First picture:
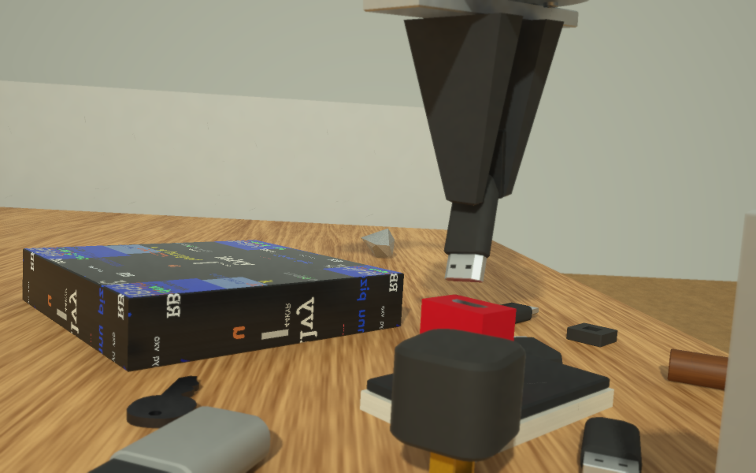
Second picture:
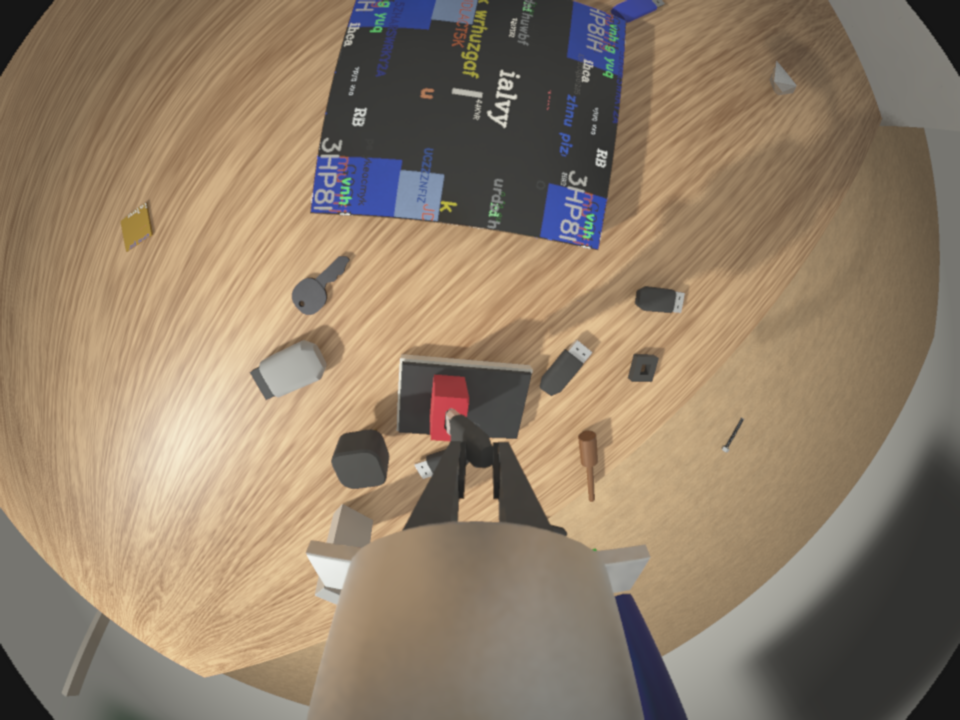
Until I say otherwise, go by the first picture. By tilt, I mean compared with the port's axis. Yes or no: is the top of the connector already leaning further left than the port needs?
no

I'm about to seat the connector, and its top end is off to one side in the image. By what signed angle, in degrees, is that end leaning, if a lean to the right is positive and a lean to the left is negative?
5°

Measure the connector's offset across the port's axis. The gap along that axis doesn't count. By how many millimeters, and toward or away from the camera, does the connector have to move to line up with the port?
2.0 mm toward the camera.

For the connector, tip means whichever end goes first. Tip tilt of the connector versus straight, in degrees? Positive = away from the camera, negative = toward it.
-21°

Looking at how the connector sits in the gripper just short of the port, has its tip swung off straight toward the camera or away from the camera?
Its tip has swung 21° toward the camera.

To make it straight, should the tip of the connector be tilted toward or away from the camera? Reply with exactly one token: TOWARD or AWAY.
AWAY

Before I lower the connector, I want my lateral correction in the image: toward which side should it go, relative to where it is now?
The right.

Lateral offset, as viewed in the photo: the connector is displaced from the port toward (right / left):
Left

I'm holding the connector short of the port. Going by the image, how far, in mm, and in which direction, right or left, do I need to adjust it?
2.7 mm, right
